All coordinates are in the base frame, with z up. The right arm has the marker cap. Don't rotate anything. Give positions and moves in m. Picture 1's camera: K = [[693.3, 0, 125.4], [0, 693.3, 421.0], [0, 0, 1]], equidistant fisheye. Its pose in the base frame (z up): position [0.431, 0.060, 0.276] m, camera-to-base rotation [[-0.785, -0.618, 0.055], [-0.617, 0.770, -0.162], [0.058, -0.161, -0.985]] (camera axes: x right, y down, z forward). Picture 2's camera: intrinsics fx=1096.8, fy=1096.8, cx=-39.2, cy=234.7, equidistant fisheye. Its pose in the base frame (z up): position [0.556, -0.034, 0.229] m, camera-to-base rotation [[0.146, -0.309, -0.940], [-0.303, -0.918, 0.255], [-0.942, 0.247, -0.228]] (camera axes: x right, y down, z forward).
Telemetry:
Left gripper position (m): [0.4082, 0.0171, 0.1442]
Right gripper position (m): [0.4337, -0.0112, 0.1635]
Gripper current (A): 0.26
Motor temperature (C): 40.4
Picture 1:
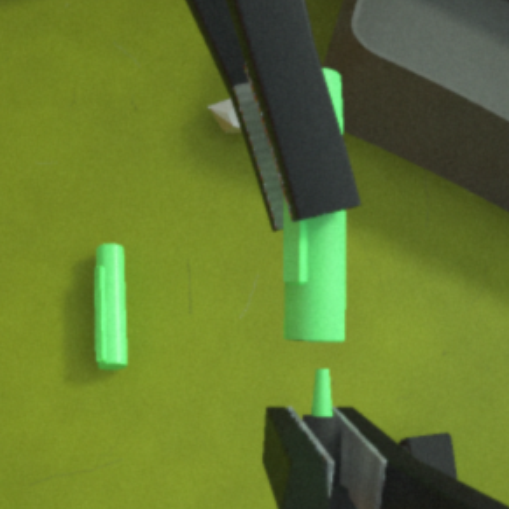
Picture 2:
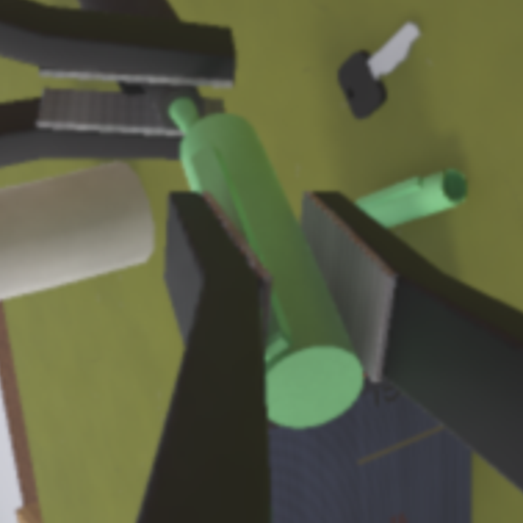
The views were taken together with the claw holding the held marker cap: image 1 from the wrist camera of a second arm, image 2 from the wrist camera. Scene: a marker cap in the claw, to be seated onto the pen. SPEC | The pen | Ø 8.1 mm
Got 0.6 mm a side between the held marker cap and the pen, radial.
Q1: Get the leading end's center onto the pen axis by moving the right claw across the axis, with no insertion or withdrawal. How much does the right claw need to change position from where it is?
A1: [-0.0011, -0.0003, 0.0018]

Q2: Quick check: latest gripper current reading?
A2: 0.26 A

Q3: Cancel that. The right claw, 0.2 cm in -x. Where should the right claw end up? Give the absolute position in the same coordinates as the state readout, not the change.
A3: [0.4317, -0.0112, 0.1635]
